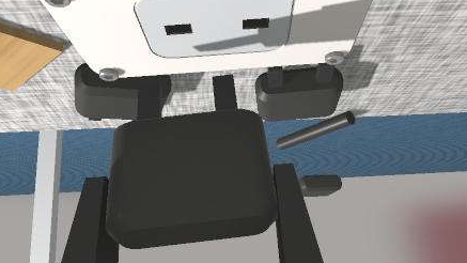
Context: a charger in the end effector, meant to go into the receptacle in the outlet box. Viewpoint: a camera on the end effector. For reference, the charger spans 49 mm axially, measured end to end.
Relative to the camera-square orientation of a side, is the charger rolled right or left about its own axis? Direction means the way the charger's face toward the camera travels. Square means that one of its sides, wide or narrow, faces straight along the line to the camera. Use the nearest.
Left
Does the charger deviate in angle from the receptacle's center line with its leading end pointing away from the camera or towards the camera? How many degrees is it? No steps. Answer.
Away, 20°
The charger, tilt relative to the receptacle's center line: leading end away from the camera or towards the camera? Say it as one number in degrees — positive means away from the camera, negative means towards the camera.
20
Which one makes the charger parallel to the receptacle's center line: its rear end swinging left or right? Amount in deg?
Left, 1°
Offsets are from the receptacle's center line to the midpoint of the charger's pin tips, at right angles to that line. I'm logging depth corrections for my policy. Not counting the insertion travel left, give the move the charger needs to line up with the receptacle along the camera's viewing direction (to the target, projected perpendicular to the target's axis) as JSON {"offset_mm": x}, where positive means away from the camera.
{"offset_mm": -13}
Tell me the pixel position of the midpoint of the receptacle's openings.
(217, 26)
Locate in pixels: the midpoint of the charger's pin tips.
(186, 83)
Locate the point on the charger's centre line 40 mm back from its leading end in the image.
(192, 198)
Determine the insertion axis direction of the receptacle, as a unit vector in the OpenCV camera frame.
[-0.06, -0.94, 0.32]
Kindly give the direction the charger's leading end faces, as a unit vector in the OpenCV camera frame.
[-0.10, -0.78, 0.62]
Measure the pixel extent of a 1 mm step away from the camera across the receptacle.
1.9
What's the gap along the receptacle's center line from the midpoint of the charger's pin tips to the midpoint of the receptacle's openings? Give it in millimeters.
11 mm
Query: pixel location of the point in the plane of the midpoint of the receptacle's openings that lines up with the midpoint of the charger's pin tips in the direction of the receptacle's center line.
(185, 49)
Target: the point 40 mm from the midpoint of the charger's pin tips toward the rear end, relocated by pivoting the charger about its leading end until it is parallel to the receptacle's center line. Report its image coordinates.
(191, 216)
